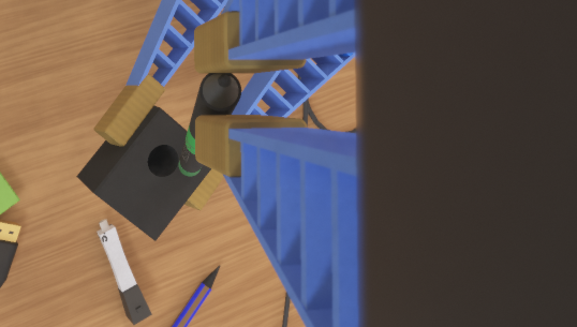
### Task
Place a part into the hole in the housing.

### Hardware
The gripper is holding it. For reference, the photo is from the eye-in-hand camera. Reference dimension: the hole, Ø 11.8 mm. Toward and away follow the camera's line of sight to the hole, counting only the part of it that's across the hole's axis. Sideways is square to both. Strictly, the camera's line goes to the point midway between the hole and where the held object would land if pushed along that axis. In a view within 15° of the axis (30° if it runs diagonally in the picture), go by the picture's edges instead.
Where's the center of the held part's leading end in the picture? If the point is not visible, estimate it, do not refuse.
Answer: (189, 165)
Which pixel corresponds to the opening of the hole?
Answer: (163, 160)
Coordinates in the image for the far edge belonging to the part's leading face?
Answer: (197, 169)
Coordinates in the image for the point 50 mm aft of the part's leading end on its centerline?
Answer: (198, 143)
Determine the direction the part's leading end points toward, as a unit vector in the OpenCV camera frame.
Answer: [-0.01, 0.22, 0.97]
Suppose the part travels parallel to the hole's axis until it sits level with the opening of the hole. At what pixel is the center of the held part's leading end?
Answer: (184, 162)
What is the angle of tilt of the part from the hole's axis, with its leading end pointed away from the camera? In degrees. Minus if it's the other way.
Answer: 26
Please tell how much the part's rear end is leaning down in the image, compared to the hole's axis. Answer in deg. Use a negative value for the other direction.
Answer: -7
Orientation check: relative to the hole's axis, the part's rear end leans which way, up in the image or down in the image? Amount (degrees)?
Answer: up, 7 deg
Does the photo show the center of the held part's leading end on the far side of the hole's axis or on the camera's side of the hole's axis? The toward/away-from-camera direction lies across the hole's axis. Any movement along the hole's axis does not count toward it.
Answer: far side
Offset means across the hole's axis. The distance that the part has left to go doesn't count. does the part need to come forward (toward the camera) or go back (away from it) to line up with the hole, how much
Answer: forward, 8 mm
